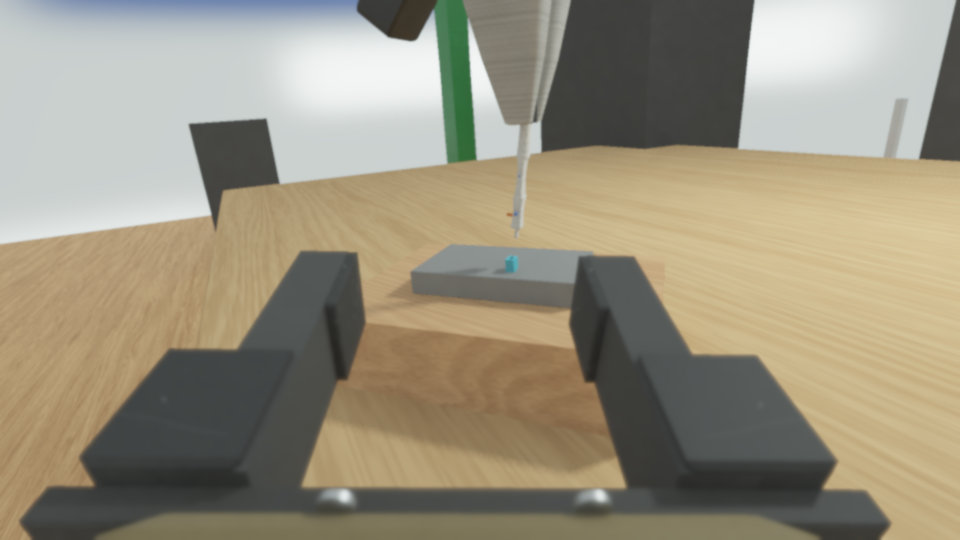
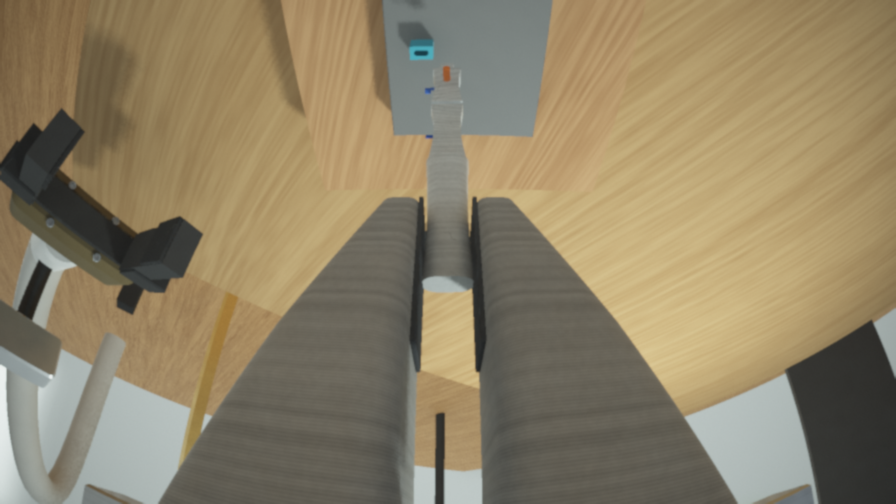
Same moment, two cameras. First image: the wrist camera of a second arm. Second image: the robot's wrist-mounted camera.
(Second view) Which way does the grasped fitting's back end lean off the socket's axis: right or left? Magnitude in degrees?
Right, 0.9°
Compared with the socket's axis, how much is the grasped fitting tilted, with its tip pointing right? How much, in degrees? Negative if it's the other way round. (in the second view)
-0.9
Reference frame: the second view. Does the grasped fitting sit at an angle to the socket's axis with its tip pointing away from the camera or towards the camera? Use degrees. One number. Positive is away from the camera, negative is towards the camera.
-6.9
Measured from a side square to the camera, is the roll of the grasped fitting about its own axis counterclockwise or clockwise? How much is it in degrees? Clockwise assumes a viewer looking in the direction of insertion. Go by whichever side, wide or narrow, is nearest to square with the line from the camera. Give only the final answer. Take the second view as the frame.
Counterclockwise, 0.9°
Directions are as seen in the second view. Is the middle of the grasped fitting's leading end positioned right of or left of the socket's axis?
Right
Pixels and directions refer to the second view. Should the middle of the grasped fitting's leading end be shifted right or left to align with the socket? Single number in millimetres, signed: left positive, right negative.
8
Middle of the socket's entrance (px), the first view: (511, 257)
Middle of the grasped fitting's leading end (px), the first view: (516, 237)
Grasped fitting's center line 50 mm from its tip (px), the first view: (524, 142)
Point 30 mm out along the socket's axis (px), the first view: (508, 202)
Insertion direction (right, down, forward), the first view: [0.06, 0.94, 0.33]
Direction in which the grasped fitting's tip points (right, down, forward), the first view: [-0.05, 0.93, 0.37]
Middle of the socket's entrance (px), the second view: (421, 53)
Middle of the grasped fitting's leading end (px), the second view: (446, 65)
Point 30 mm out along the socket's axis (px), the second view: (414, 94)
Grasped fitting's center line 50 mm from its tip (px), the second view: (447, 187)
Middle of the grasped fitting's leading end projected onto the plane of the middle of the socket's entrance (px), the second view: (446, 54)
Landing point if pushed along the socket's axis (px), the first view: (516, 253)
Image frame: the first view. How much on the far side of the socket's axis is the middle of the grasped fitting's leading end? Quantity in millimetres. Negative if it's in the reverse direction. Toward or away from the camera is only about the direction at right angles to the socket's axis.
7
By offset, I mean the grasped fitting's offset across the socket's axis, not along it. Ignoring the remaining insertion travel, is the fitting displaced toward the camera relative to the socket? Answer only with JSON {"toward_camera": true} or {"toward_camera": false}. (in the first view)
{"toward_camera": false}
